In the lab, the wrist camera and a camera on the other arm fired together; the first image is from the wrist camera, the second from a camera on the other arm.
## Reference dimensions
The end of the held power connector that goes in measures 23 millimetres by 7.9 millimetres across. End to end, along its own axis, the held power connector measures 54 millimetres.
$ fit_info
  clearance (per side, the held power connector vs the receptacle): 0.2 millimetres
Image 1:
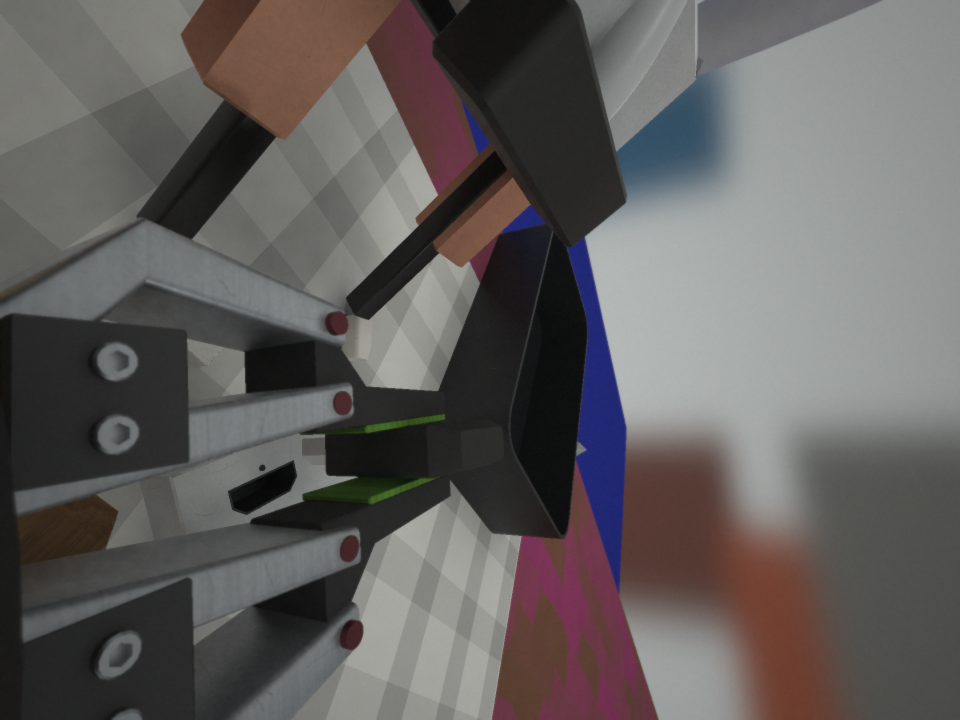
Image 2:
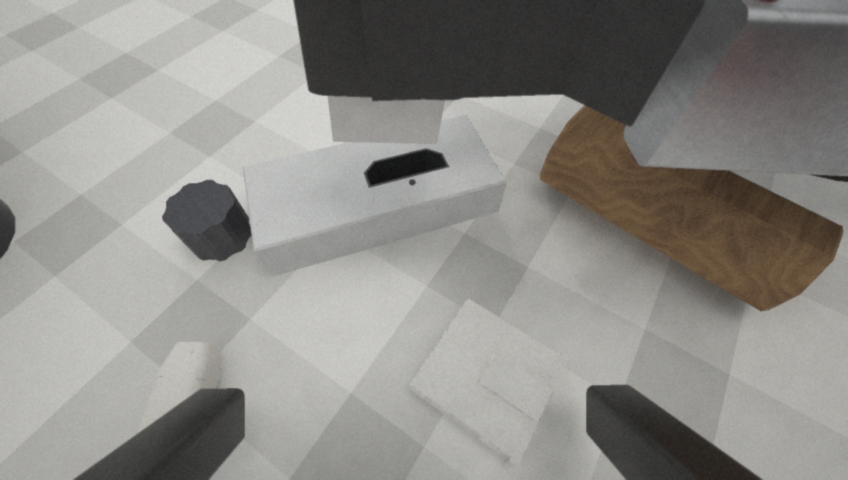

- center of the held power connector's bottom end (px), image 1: [333, 448]
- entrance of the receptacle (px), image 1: [266, 488]
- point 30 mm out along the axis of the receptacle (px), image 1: [337, 491]
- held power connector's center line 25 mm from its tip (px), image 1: [394, 447]
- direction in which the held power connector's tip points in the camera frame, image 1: [-0.85, 0.12, 0.51]
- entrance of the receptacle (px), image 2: [405, 165]
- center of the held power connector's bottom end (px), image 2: [385, 131]
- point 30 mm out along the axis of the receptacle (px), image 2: [400, 76]
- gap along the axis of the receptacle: 24 mm
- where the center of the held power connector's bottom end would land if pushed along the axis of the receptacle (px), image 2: [391, 198]
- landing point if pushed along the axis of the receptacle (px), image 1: [278, 449]

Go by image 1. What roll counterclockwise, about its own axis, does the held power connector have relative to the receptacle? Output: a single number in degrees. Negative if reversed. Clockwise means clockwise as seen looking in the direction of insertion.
-14.7

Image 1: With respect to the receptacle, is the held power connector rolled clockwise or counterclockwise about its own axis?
clockwise

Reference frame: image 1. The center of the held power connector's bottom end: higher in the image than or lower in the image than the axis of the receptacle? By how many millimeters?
12 mm higher

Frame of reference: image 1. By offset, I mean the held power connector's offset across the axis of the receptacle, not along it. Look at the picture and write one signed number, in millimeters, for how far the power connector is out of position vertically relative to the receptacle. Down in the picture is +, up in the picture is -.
-12 mm

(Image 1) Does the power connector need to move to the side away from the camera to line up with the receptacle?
No

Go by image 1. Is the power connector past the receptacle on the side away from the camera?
Yes

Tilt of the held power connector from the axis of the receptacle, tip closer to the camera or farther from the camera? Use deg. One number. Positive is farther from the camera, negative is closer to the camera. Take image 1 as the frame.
5.7

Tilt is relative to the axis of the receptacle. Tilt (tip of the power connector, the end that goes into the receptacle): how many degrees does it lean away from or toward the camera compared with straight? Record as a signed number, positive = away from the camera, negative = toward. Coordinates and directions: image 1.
5.7°

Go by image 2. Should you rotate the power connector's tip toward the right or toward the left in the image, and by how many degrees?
Toward the right, 5.6°

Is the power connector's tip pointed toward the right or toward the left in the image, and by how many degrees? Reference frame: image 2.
Toward the left, 5.6°
